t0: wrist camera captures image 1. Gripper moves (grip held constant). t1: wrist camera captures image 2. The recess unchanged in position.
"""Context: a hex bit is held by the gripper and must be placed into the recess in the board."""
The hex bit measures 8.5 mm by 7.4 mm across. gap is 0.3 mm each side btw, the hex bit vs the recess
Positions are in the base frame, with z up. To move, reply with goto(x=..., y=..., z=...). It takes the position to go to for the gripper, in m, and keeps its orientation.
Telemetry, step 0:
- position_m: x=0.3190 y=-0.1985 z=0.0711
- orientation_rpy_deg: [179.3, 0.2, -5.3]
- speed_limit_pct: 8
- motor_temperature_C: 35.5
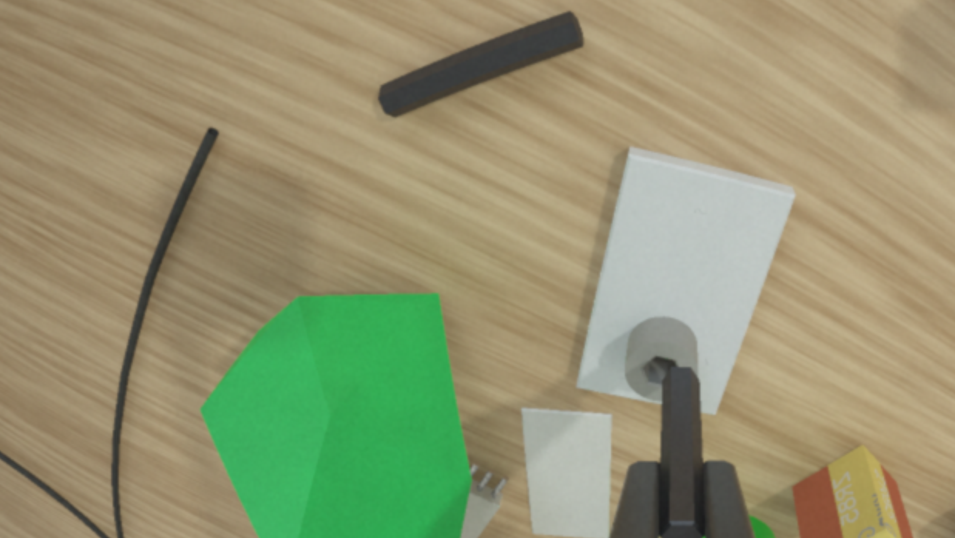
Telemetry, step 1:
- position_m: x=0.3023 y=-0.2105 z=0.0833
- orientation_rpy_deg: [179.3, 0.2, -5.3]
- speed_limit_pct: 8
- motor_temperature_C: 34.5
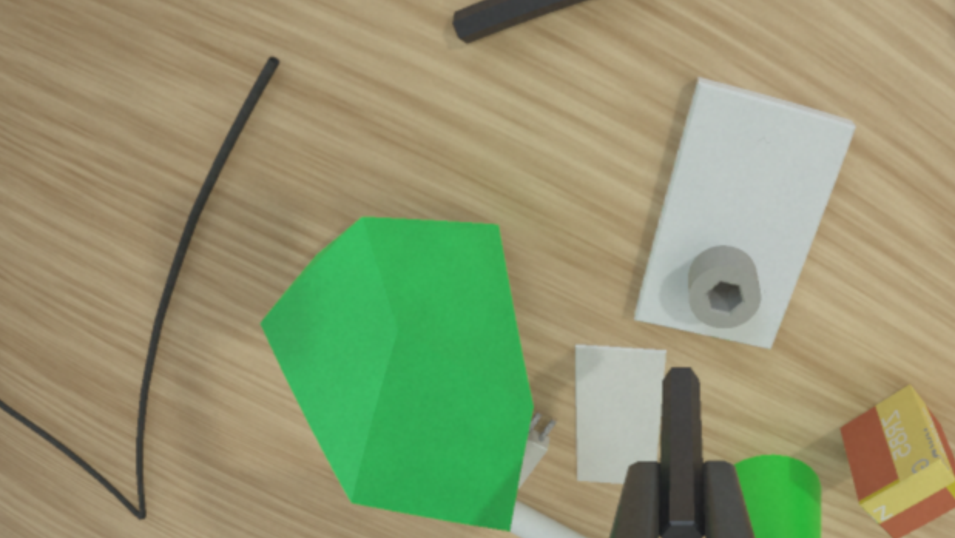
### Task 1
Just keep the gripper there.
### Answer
goto(x=0.3023, y=-0.2105, z=0.0833)
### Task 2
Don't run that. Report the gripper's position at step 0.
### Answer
x=0.3190 y=-0.1985 z=0.0711
